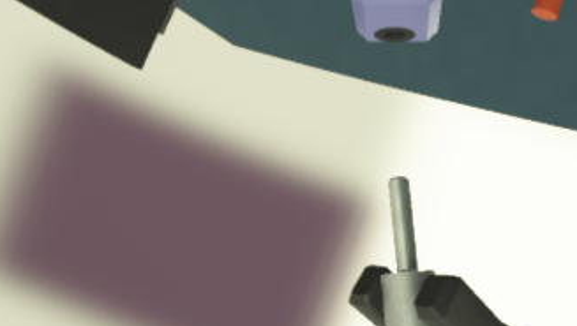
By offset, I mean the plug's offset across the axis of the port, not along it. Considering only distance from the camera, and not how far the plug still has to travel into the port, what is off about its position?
It is too close to the camera
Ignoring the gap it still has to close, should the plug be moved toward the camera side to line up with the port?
No
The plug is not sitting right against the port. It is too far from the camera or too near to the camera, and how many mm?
Too near to the camera, by 2.0 mm.
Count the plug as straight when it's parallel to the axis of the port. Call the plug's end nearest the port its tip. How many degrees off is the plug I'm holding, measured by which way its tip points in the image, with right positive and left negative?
-6°
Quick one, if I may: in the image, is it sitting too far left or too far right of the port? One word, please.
right
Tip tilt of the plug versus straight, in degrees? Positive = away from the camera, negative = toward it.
+5°
